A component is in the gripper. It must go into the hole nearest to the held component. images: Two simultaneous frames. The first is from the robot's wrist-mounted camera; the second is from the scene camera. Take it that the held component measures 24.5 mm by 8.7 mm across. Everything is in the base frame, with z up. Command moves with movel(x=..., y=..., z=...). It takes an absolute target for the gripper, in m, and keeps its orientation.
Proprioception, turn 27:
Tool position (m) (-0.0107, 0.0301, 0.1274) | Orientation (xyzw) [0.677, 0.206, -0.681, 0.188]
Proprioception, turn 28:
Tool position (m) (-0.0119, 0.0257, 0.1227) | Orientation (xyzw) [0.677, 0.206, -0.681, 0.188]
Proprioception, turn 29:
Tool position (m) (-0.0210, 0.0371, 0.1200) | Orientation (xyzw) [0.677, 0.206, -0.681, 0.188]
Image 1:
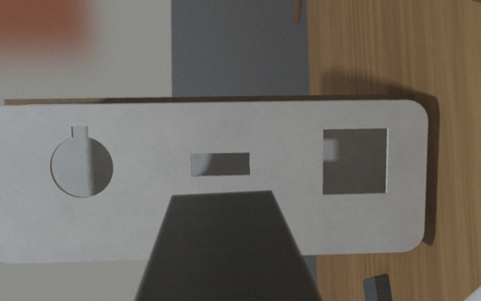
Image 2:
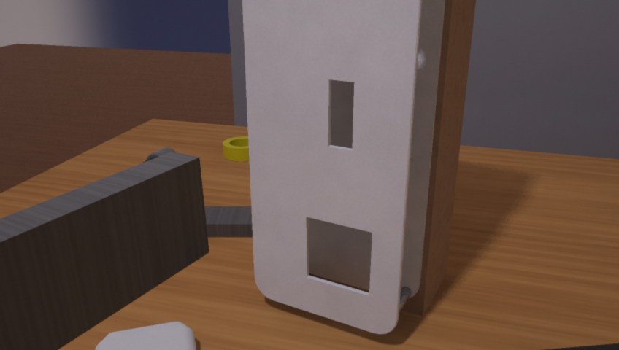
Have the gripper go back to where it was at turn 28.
movel(x=-0.0119, y=0.0257, z=0.1227)
